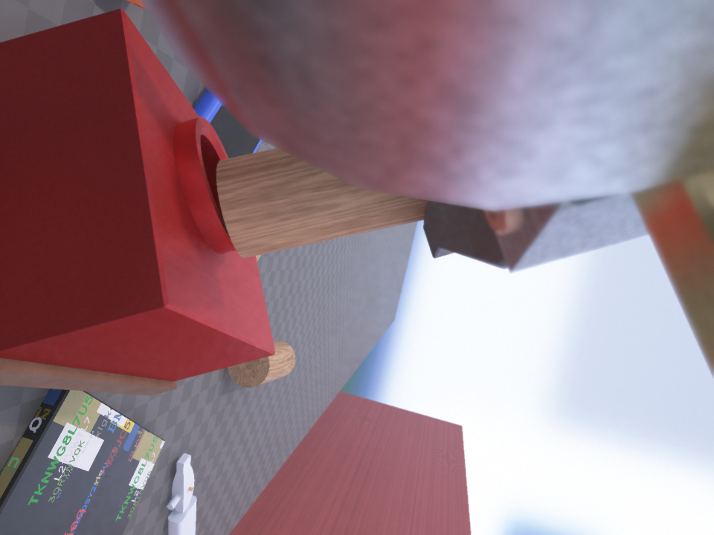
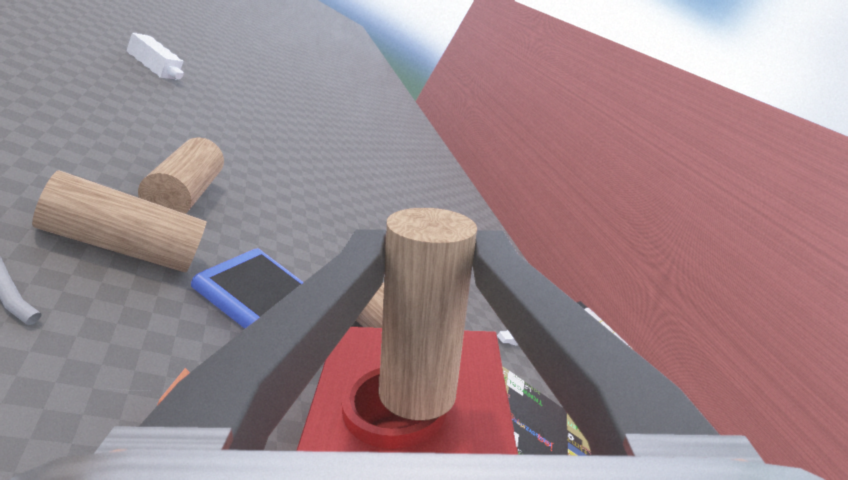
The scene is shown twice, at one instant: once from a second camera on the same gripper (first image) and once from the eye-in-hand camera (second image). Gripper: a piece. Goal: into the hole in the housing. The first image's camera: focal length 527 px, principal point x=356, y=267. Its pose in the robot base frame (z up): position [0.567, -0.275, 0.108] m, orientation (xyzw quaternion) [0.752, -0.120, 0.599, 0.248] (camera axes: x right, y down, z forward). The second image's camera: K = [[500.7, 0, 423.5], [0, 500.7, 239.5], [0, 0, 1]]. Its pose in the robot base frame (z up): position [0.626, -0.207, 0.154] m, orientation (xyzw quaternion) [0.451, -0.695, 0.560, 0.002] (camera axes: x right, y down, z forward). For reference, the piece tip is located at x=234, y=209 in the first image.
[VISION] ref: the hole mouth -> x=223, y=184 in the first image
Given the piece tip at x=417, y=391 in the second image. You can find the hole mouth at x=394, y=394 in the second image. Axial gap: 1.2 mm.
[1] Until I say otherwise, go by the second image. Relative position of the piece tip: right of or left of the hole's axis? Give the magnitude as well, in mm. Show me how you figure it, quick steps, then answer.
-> Tip at x=417, y=391, hole at x=394, y=394
Gap along the axis ≈ 1.2 mm
Pushed straight in, it lands at x=417, y=394
Its miss has a component of 22.9 px right
Scale that way ≈ 3.07 px/mm
Offset = 22.9 / 3.07 = 7.5 mm
Answer: 7.5 mm right
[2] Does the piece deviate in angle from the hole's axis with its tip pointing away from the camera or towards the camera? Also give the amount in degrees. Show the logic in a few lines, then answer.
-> Tip at x=417, y=391
50 mm back along its center line: x=429, y=253
If it were straight, that would be at x=420, y=254
The difference has a component of 0.9 px away from the camera
At about 1.57 px/mm, that's 0.9 / 1.57 = 0.6 mm
Its back end leans asin(0.6 / 50) = 1° that way, so its tip points towards the camera
Answer: 1° towards
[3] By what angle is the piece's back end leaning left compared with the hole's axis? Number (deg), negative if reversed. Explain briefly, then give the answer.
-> Tip at x=417, y=391
50 mm back along its center line: x=429, y=253
If it were straight, that would be at x=420, y=254
The difference has a component of 9.3 px right
At about 3.51 px/mm, that's 9.3 / 3.51 = 2.6 mm
Its back end leans asin(2.6 / 50) = 3° that way, so its tip points left
Answer: -3
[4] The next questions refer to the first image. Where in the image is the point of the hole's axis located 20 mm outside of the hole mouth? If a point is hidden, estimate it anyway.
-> x=298, y=163
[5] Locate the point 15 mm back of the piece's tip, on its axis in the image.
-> x=291, y=197
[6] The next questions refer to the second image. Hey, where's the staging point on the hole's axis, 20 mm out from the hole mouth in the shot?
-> x=394, y=344
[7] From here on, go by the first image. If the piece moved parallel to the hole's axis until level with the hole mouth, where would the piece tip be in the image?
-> x=229, y=210
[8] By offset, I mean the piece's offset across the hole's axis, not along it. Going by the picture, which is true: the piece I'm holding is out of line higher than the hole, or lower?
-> lower
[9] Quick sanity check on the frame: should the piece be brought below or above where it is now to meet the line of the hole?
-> Above
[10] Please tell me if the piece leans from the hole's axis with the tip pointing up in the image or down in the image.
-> up
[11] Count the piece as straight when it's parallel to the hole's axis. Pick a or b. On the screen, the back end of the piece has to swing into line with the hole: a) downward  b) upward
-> b
